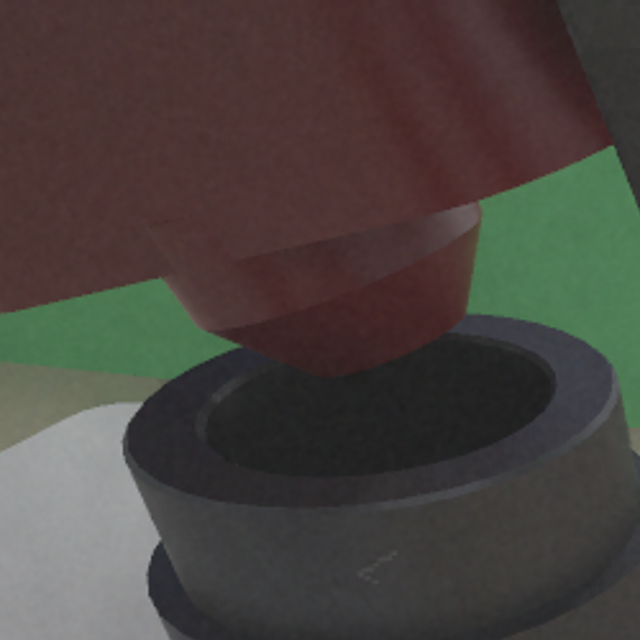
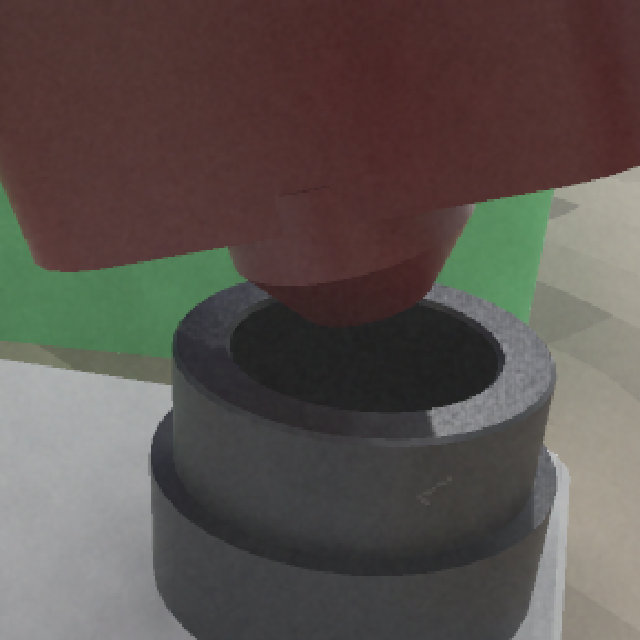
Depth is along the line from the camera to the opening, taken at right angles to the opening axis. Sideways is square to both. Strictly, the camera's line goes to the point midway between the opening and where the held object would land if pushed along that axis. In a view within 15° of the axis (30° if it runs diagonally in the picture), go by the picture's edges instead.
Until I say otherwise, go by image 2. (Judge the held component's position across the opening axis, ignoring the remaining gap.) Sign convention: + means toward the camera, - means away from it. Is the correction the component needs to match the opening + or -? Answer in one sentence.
The correction is +.

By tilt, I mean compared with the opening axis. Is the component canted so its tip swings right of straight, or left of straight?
Right
